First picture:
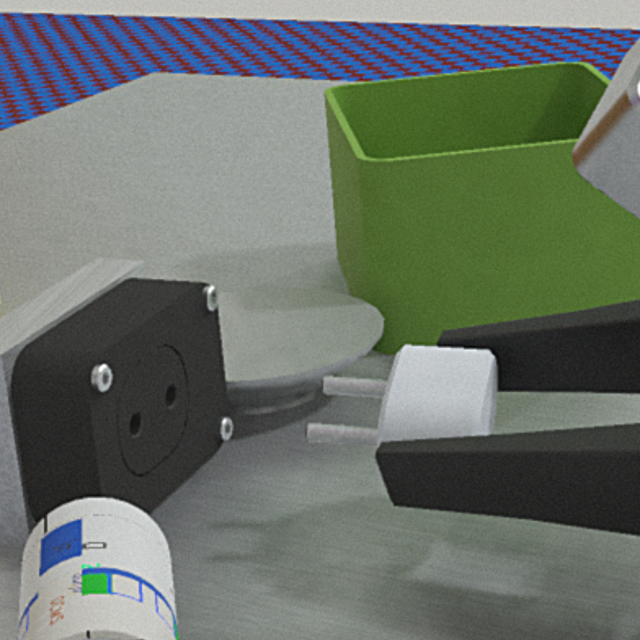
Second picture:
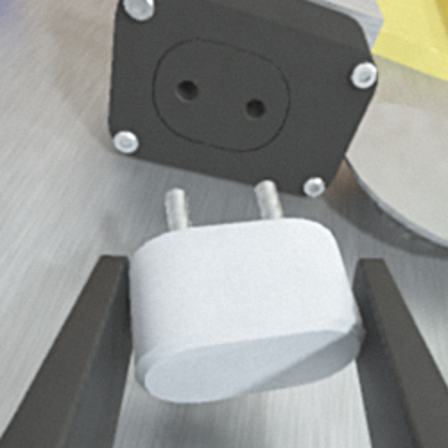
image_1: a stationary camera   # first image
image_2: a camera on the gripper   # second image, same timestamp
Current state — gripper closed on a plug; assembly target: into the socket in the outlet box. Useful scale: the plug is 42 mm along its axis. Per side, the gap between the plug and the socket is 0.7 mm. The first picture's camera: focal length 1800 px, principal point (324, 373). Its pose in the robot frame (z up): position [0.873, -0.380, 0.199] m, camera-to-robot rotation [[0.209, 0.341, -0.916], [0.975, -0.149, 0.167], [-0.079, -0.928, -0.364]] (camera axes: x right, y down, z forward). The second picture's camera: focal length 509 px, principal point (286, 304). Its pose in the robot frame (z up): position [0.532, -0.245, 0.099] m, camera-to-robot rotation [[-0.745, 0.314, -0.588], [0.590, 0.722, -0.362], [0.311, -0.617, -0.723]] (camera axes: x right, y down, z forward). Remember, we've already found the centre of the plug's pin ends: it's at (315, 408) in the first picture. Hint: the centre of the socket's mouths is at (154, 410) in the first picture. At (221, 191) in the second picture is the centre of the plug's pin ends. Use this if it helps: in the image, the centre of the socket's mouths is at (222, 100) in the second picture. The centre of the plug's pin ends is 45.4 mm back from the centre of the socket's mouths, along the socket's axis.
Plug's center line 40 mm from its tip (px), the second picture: (253, 356)
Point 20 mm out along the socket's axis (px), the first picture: (224, 417)
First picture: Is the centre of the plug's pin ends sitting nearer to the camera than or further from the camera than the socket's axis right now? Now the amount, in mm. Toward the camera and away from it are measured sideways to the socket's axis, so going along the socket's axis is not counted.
Nearer, 2 mm
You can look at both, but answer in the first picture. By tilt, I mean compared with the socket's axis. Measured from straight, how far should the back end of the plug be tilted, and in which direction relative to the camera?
11°, toward the camera
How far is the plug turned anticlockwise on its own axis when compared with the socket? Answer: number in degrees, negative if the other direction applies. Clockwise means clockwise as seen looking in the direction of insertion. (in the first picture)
14
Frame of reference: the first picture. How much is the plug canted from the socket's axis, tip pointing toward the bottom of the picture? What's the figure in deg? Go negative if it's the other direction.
1
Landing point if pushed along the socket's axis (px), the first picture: (152, 393)
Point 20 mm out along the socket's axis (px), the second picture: (219, 141)
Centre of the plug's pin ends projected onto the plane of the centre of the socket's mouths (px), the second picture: (226, 85)
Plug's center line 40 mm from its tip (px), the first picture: (477, 419)
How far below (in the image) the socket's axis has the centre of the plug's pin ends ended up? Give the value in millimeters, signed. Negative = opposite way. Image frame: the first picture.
-4
